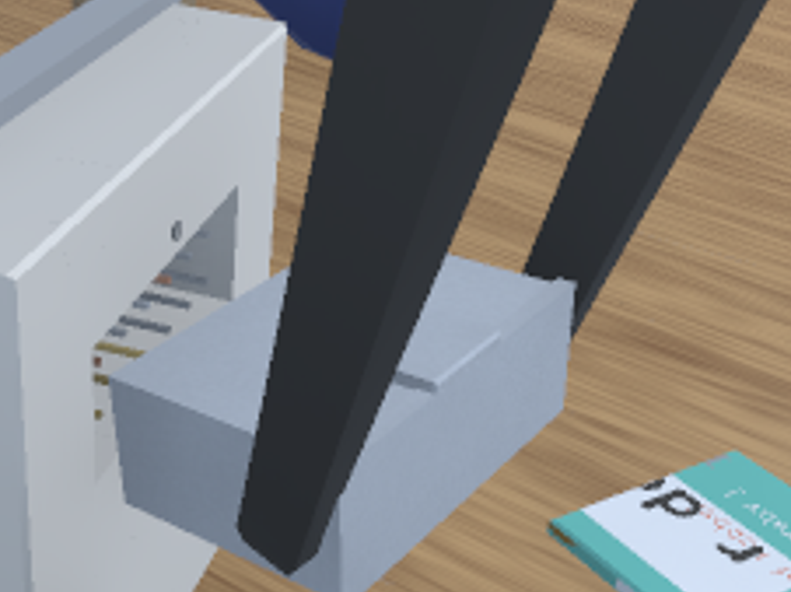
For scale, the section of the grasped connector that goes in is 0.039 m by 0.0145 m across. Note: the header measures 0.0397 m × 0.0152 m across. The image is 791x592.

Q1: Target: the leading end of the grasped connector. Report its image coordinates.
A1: (243, 356)

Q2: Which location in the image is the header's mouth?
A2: (172, 321)

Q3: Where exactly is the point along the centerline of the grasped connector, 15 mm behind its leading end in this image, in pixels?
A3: (360, 398)

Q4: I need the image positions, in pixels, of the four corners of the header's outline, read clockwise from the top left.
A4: (238, 183), (232, 301), (95, 484), (92, 348)

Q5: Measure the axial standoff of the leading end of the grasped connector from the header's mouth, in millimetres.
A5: 7.7

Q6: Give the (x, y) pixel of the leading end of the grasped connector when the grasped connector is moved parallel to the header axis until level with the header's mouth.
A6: (175, 340)

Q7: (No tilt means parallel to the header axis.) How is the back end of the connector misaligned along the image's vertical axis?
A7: Tilted down

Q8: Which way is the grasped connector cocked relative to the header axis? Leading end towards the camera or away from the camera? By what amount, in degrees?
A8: 21 degrees away

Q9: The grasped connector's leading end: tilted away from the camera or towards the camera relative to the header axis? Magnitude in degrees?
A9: 21 degrees away

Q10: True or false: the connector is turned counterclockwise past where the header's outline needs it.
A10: True

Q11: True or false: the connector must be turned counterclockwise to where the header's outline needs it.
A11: False

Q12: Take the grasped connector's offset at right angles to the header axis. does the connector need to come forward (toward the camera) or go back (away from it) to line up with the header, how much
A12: forward, 2.2 mm
